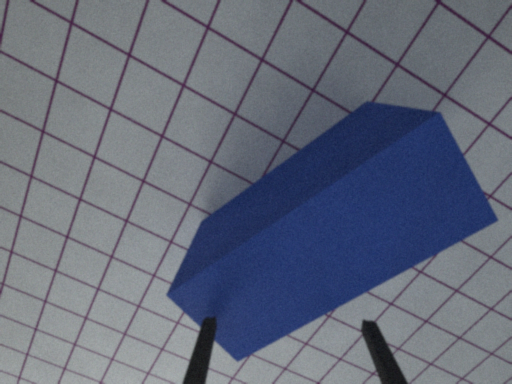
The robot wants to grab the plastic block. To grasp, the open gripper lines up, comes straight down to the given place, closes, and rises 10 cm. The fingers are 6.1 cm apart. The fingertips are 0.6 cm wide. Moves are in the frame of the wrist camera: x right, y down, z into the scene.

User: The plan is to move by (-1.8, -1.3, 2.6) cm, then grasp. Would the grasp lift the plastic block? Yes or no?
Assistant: No

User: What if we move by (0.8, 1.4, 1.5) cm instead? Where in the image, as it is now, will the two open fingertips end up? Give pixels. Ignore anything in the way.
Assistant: (238, 336) and (366, 339)
